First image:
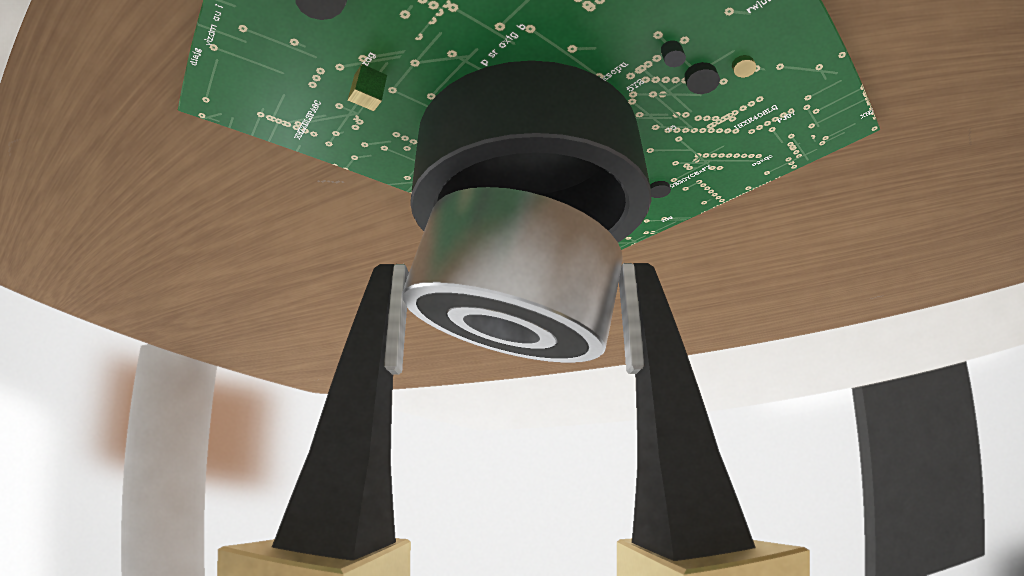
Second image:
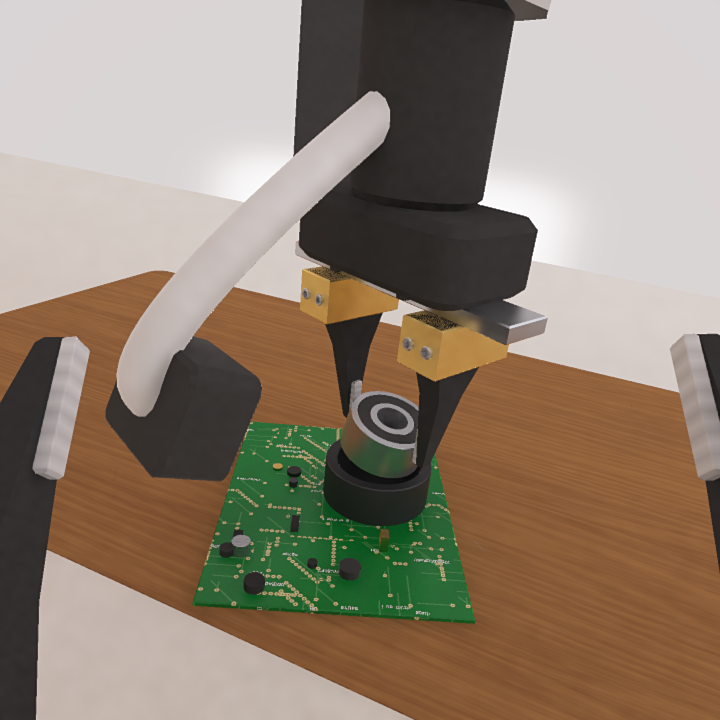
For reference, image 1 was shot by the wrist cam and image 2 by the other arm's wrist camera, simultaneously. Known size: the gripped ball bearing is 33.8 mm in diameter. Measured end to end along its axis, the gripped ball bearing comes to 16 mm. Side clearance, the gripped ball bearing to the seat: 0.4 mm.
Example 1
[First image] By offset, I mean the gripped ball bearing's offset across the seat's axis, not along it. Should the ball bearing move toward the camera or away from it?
away
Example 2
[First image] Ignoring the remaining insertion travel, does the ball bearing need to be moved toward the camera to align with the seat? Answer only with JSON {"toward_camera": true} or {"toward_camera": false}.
{"toward_camera": false}
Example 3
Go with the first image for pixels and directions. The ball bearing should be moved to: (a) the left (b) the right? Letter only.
b
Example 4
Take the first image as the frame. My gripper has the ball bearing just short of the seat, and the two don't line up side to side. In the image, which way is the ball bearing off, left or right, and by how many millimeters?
Left, 1.3 mm
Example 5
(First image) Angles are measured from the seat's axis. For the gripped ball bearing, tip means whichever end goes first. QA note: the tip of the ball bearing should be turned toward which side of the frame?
Left
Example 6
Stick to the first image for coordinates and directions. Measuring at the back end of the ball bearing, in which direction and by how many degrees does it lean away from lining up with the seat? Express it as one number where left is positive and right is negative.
+15°
